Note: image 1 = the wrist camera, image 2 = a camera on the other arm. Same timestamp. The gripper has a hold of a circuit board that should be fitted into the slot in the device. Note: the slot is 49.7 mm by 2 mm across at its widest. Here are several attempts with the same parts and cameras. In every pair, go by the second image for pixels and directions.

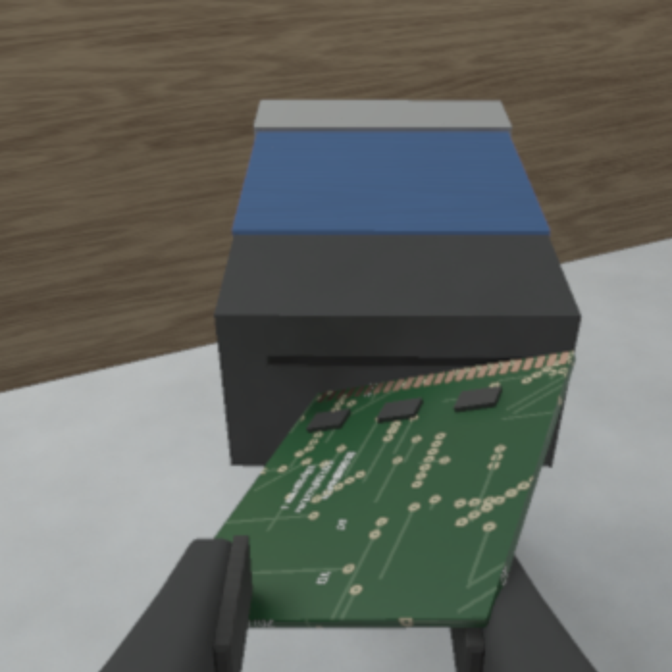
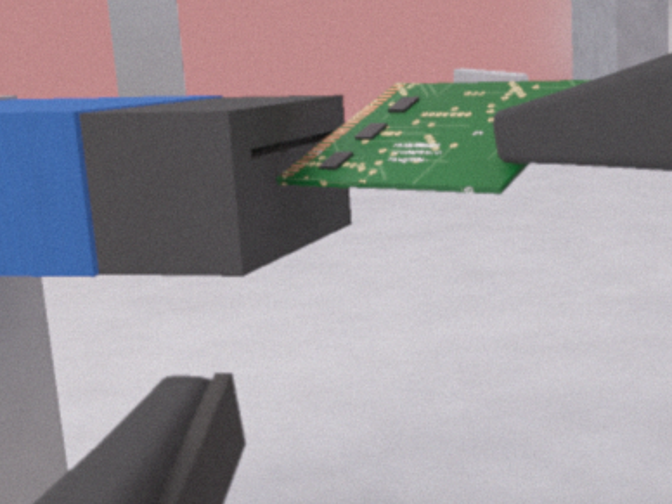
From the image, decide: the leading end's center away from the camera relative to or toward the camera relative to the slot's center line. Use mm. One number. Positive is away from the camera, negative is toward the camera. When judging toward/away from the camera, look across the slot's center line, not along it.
5.8
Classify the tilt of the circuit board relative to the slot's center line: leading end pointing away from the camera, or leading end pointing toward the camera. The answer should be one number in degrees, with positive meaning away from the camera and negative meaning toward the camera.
20.4
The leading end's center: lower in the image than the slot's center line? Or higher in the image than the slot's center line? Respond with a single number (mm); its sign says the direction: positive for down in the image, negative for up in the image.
-2.8
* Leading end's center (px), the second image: (339, 130)
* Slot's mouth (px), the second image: (297, 143)
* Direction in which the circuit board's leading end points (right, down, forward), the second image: [-0.86, -0.08, 0.51]

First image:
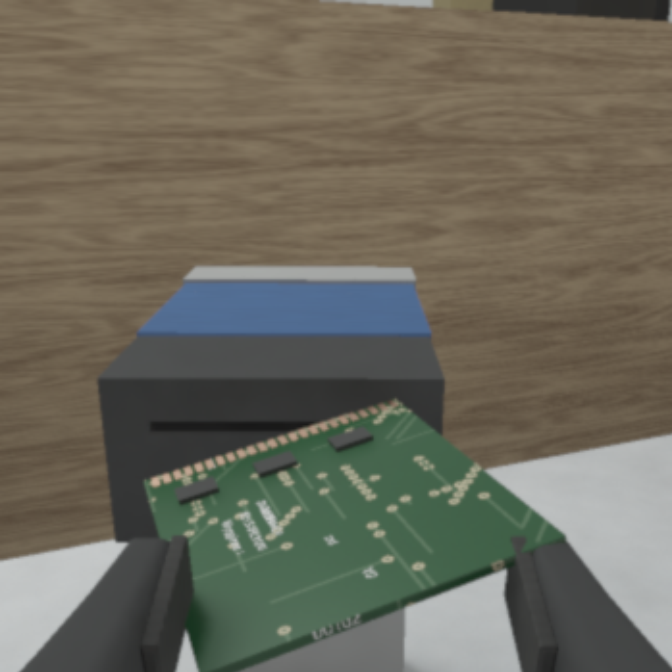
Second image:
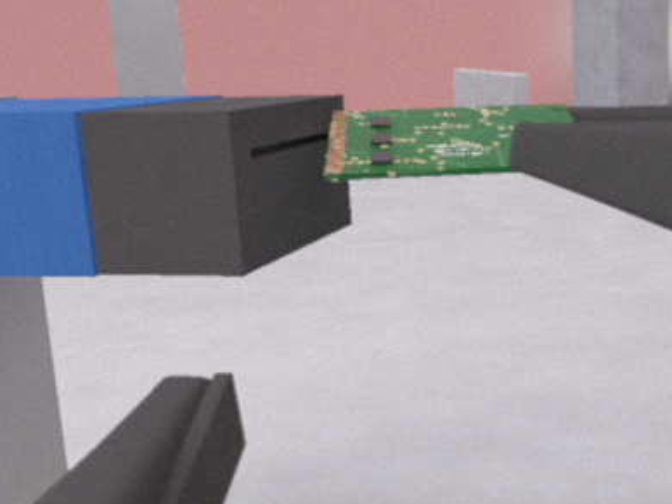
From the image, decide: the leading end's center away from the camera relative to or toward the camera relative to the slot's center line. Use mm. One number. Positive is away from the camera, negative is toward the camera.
0.0
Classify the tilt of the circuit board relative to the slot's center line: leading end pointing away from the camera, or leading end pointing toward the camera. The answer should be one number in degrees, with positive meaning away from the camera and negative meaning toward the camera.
-18.5
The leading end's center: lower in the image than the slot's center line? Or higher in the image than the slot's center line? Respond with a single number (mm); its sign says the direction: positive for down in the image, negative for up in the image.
0.1
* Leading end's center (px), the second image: (328, 143)
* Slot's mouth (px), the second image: (297, 143)
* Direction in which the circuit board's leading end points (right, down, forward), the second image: [-0.99, 0.06, -0.14]

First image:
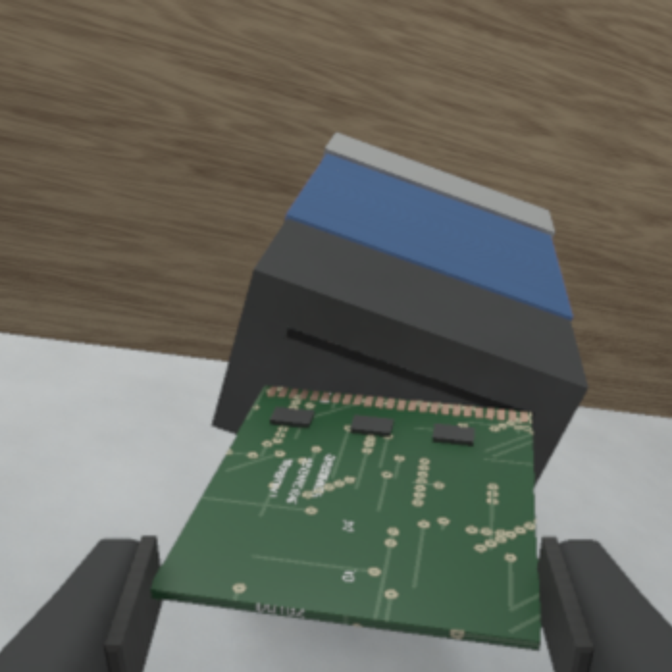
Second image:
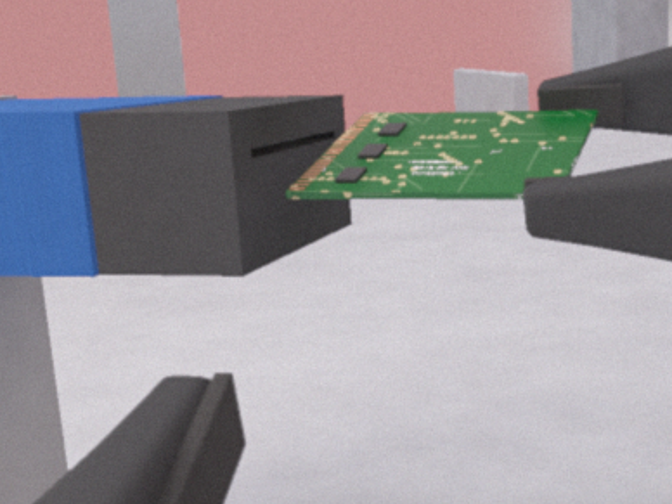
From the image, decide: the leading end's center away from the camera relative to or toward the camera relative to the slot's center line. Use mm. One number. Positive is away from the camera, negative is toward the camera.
-1.3
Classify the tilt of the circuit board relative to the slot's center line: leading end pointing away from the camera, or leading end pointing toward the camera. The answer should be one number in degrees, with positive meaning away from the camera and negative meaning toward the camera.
2.5
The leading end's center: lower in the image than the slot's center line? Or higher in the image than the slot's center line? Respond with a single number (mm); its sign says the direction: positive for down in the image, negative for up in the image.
2.3
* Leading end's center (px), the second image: (328, 152)
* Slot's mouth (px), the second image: (297, 143)
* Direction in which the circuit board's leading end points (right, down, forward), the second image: [-0.97, -0.02, 0.22]

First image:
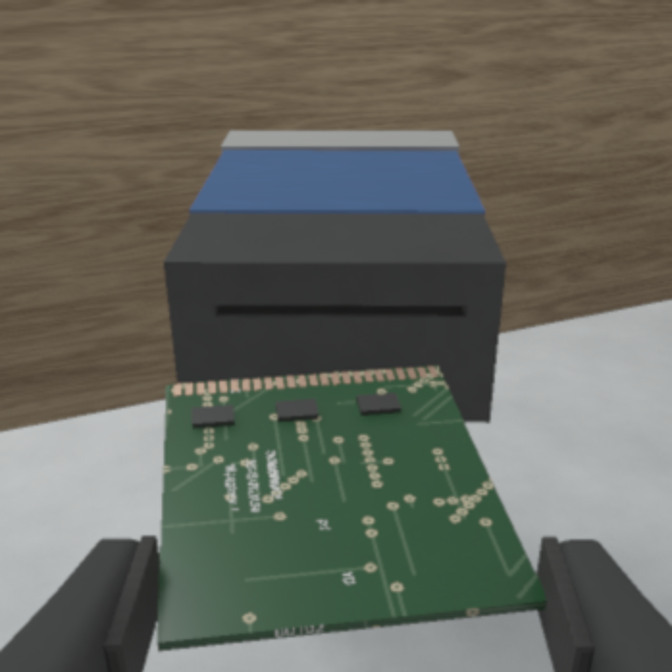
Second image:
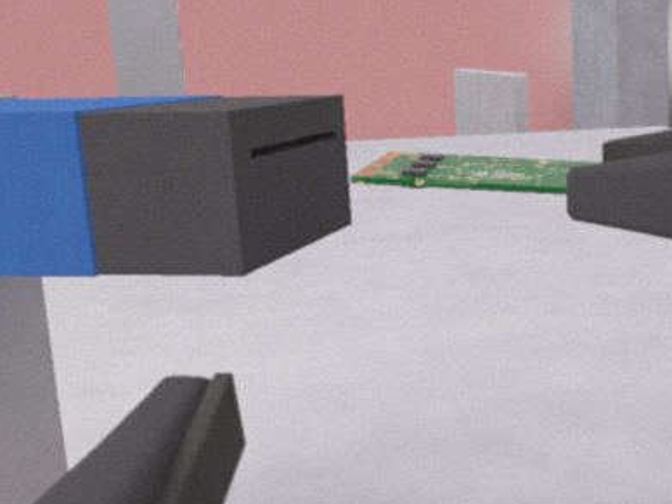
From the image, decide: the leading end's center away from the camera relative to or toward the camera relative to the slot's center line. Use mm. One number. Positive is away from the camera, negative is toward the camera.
-5.7
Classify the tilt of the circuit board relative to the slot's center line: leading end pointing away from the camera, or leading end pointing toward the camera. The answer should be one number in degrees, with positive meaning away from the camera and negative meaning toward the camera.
-9.3
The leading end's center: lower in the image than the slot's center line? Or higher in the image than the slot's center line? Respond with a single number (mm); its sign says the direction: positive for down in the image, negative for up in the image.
5.4
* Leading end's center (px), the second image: (371, 165)
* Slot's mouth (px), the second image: (297, 143)
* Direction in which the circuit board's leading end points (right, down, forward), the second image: [-1.00, -0.05, 0.01]
